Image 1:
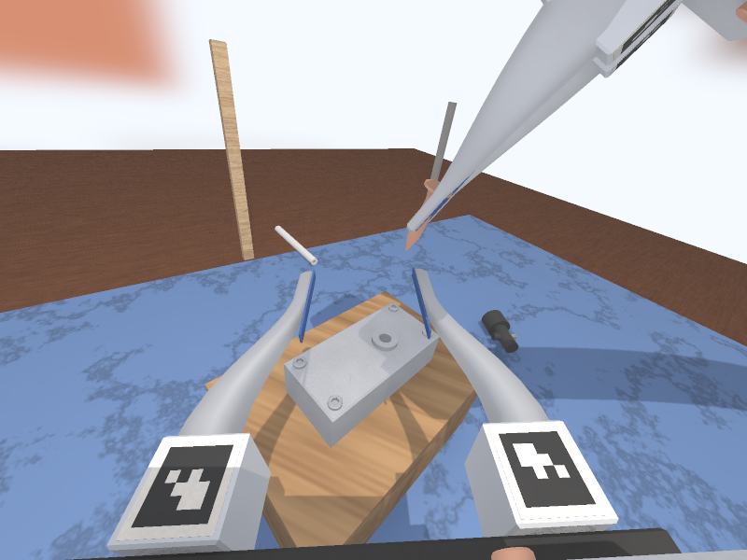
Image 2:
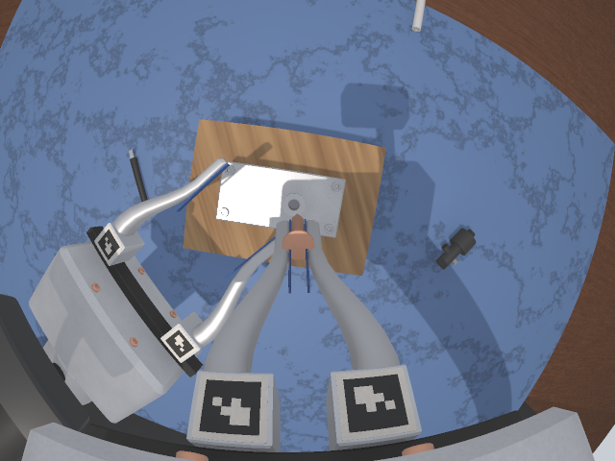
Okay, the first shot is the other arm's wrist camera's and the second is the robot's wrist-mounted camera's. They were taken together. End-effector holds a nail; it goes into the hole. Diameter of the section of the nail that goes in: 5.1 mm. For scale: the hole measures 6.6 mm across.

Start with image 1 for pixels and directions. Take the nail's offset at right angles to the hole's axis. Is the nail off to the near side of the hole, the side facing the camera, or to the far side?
far

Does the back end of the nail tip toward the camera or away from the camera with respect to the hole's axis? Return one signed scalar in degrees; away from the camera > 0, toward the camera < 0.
-6

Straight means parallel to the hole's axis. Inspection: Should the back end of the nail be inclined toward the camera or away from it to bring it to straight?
The back end should be inclined 6° away from the camera.

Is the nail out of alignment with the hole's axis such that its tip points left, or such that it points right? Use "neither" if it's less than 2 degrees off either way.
left
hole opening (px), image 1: [385, 337]
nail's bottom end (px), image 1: [406, 250]
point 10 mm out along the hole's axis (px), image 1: [388, 324]
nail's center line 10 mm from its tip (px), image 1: [415, 232]
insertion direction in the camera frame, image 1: [-0.13, 0.81, 0.57]
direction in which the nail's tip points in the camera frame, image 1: [-0.32, 0.69, 0.65]
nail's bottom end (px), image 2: [297, 214]
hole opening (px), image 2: [294, 204]
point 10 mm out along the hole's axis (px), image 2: [293, 206]
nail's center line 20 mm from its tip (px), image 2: [297, 232]
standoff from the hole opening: 54 mm
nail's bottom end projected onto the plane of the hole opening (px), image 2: [297, 205]
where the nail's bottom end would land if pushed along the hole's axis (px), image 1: [387, 335]

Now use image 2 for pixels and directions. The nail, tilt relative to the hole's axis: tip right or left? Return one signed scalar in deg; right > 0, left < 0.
0
